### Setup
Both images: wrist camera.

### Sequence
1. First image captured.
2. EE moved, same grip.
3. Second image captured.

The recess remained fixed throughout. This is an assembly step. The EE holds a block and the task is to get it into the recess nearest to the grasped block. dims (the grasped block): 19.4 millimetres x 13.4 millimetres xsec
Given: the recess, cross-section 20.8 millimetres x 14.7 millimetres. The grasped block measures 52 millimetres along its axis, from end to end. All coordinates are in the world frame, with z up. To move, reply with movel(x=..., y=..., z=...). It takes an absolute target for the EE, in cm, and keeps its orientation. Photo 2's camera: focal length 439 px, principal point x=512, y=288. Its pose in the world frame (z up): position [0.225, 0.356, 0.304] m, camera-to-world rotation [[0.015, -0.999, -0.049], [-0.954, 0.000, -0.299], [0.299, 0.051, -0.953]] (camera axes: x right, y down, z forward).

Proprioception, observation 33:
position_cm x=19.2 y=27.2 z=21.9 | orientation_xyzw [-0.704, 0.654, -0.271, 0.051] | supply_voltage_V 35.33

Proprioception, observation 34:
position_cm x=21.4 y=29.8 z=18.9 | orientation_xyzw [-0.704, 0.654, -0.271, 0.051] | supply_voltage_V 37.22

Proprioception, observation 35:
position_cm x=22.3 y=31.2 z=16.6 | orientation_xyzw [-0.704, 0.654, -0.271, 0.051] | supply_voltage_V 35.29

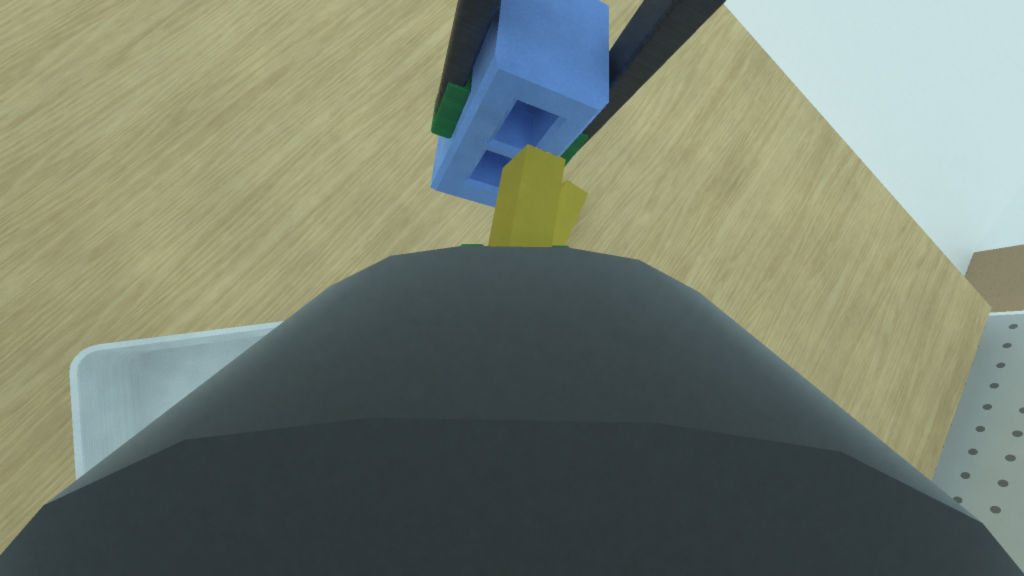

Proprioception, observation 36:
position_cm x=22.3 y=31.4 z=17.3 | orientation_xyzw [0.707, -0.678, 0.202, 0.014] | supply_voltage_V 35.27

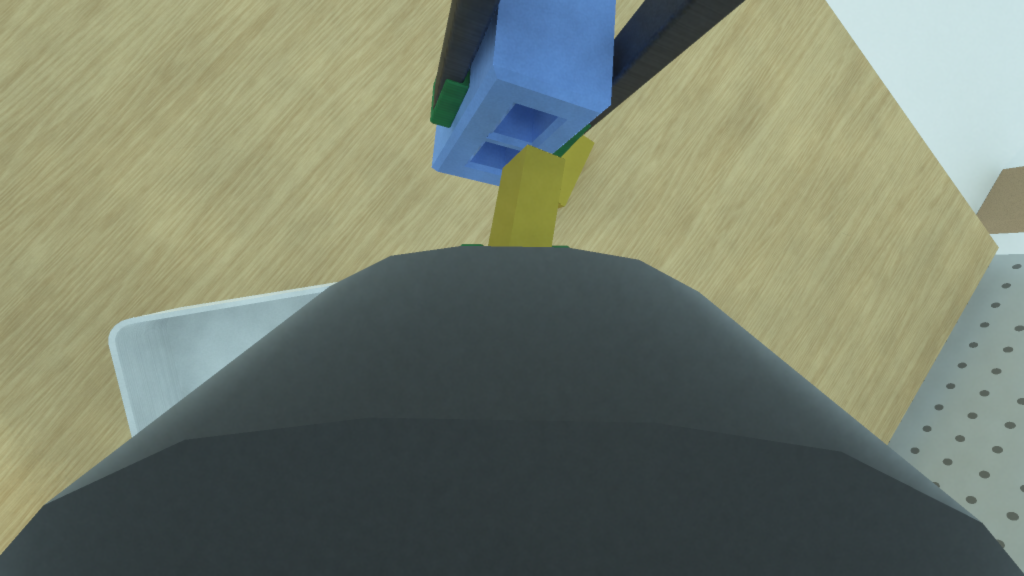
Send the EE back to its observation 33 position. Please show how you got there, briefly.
Now at x=22.3 y=31.4 z=17.3
Move by x=-3.1 y=-4.2 z=4.6
x: 22.3 - 3.1 = 19.2
y: 31.4 - 4.2 = 27.2
z: 17.3 + 4.6 = 21.9
Answer: movel(x=19.2, y=27.2, z=21.9)
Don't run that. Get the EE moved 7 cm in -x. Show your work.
Now at x=22.3 y=31.4 z=17.3
Move by x=-7.0 y=0.0 z=0.0
x: 22.3 - 7.0 = 15.3
y: 31.4 + 0.0 = 31.4
z: 17.3 + 0.0 = 17.3
Answer: movel(x=15.3, y=31.4, z=17.3)
